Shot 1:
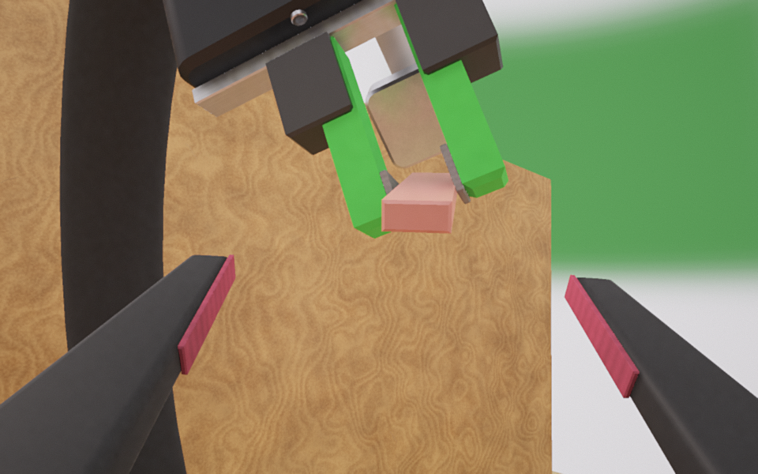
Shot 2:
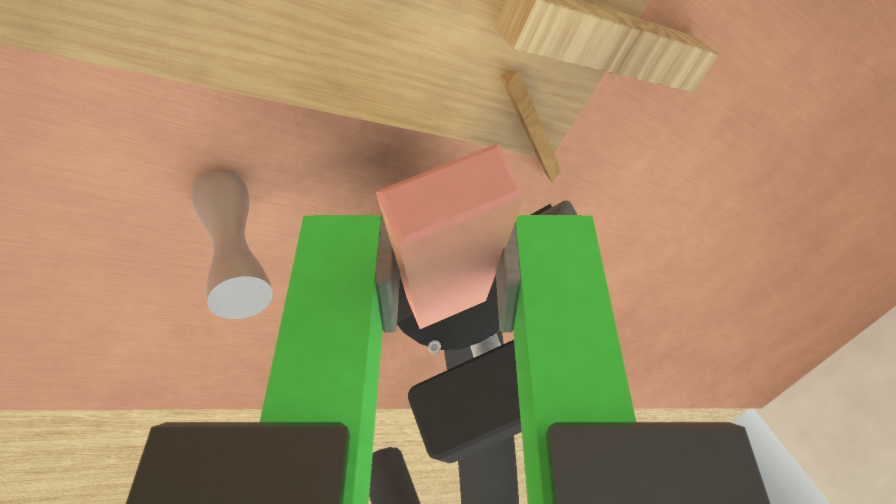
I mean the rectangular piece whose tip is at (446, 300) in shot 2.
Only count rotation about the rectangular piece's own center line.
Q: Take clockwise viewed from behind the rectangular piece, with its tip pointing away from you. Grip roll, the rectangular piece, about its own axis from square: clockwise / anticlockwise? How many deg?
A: 23.5° anticlockwise
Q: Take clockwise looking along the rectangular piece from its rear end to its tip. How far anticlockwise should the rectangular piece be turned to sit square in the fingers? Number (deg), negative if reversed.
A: -23.5
